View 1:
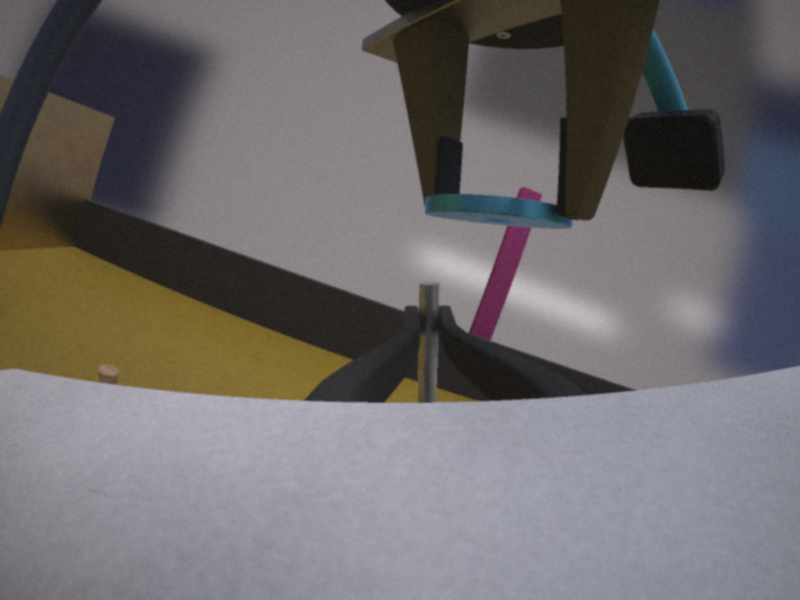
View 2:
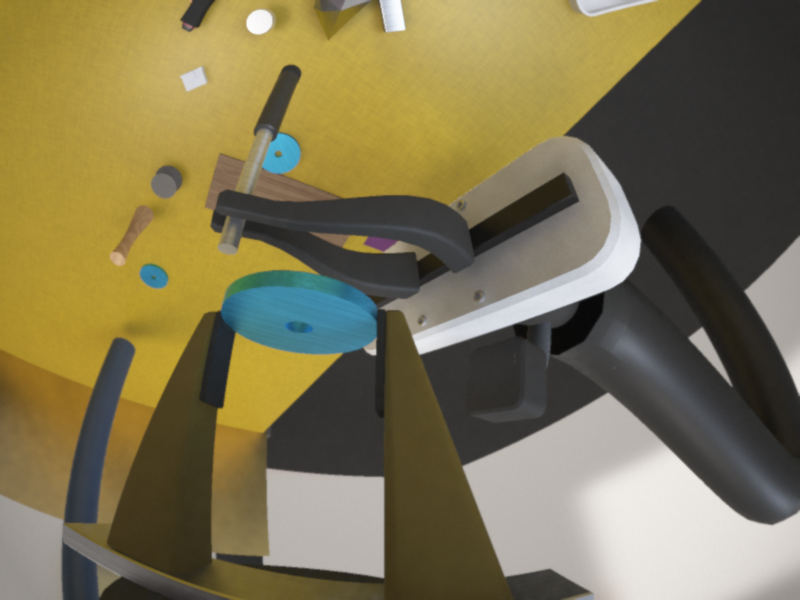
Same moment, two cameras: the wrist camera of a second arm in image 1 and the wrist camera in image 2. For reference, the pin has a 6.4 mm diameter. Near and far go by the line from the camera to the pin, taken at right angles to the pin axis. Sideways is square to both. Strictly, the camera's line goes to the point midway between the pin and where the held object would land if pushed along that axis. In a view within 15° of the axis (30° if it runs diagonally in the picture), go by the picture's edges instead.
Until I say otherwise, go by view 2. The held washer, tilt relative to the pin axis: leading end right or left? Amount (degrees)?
Right, 2°
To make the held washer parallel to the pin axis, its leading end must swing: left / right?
Left
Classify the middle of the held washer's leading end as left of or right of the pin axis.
Right
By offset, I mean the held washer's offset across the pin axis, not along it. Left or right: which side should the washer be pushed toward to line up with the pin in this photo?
left
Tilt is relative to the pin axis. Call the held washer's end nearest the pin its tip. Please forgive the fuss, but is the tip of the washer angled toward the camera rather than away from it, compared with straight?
No
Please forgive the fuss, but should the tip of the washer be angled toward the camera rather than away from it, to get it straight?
Yes
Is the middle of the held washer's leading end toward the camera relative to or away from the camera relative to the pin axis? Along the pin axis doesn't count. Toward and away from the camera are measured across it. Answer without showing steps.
Toward
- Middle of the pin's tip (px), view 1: [429, 283]
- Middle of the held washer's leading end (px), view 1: [498, 220]
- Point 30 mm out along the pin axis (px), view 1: [430, 187]
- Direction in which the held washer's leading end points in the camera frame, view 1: [-0.08, 0.99, 0.15]
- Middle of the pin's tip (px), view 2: [227, 249]
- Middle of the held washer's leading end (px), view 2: [300, 312]
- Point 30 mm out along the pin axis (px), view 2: [207, 348]
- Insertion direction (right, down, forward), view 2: [0.00, -0.92, 0.39]
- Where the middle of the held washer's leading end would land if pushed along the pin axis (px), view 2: [309, 243]
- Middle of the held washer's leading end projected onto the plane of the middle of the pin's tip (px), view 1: [495, 295]
